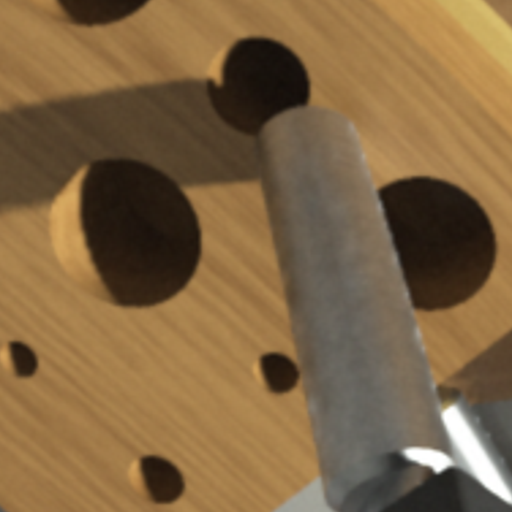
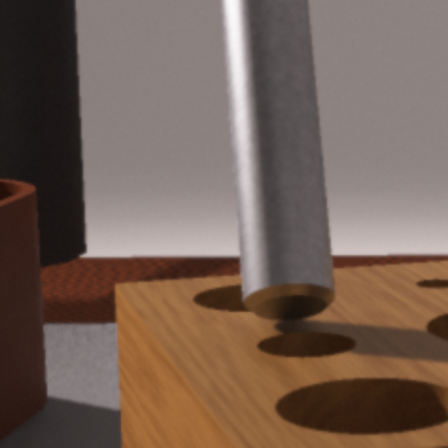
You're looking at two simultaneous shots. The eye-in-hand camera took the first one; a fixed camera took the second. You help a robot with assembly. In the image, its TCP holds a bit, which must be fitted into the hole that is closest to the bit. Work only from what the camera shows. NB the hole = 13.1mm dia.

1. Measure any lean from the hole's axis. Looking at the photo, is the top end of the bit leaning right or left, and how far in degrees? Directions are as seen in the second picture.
Left, 4°
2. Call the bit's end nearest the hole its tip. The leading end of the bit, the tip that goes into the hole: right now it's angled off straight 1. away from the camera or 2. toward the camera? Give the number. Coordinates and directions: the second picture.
2
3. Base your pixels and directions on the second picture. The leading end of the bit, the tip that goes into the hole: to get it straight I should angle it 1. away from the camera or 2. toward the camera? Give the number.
1
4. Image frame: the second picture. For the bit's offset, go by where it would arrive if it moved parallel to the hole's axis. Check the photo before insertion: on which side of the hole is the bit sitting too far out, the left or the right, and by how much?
The left, 2.1 mm
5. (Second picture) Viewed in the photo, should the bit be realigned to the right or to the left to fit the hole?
Right
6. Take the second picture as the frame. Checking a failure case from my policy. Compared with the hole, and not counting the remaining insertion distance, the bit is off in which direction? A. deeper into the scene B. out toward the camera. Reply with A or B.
A
